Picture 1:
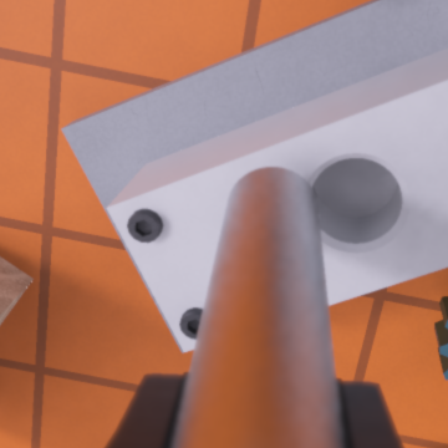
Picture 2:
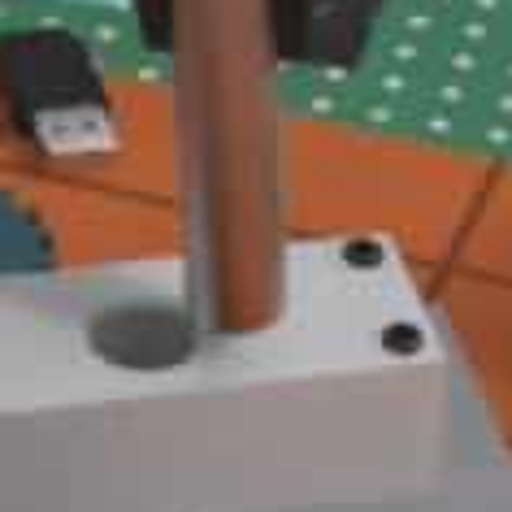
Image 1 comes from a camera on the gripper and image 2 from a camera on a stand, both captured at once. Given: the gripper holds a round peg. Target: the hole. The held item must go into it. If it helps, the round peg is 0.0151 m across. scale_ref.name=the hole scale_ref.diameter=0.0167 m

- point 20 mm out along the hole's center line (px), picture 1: [357, 255]
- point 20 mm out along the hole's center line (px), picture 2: [148, 221]
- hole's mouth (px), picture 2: [144, 331]
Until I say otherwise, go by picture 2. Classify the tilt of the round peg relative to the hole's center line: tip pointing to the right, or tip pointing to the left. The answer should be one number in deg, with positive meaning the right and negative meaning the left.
5
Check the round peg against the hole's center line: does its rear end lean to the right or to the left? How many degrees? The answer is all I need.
left, 5 degrees
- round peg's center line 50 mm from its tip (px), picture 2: [223, 19]
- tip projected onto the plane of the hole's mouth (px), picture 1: [277, 190]
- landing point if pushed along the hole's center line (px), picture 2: [234, 352]
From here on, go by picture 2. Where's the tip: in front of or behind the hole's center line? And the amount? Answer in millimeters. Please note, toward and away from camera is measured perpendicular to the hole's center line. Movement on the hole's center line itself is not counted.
in front, 4.1 mm
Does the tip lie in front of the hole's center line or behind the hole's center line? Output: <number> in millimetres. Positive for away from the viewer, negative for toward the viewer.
-4.1
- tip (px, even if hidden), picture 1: [272, 206]
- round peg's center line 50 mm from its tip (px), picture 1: [260, 417]
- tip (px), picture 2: [237, 310]
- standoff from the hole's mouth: 7.7 mm
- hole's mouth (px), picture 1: [355, 204]
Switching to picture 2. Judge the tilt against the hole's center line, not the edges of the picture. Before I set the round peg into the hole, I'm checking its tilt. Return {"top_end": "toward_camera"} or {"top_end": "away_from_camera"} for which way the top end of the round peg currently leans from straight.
{"top_end": "away_from_camera"}
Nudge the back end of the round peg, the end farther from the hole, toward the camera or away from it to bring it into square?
Toward the camera
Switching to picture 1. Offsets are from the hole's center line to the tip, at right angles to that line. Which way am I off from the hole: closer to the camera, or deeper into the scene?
Closer to the camera.
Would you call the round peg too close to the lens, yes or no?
Yes
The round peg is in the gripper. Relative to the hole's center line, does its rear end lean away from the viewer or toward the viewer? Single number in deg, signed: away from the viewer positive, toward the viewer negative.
1
